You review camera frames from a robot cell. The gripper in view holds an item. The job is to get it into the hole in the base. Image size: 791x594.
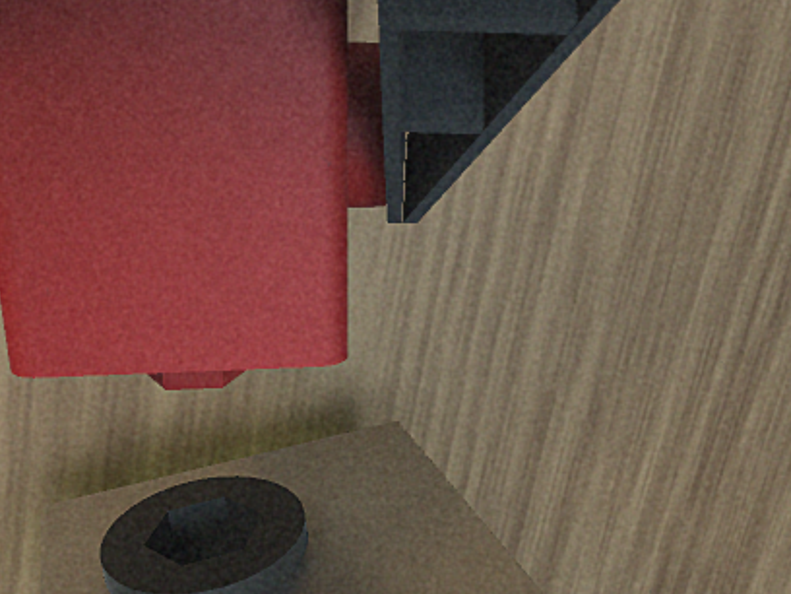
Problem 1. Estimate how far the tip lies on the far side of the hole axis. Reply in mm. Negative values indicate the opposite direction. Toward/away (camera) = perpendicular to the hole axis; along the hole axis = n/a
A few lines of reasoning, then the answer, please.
Tip at (197, 368), hole at (204, 529)
Gap along the axis ≈ 19.7 mm
Pushed straight in, it lands at (221, 511)
Its miss has a component of 13.3 px away from the camera
Scale that way ≈ 4.37 px/mm
Offset = 13.3 / 4.37 = 3.0 mm
=> +3.0

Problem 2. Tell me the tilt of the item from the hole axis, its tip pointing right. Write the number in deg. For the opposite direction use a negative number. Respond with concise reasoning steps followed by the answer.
Tip at (197, 368)
30 mm back along its center line: (180, 109)
If it were straight, that would be at (154, 109)
The difference has a component of 24.8 px right
At about 9.75 px/mm, that's 24.8 / 9.75 = 2.5 mm
Its tail end leans asin(2.5 / 30) = 5° that way, so its tip points left
=> -5

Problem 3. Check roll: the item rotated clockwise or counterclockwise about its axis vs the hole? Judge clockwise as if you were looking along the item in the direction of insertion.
Clockwise

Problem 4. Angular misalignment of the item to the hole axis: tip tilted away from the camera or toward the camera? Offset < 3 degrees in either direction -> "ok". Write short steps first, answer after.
If it were straight, the item would be seen about 67° from end-on
It's seen about 66° from end-on
Its tail end leans 67 - 66 = 1° toward the camera, so its tip points away from the camera
=> ok

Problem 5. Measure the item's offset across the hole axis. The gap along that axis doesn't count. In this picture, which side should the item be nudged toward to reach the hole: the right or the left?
It should be nudged toward the left.
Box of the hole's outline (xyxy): [146, 498, 260, 563]
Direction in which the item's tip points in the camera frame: [-0.02, 0.93, 0.36]
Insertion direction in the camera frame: [0.07, 0.93, 0.36]
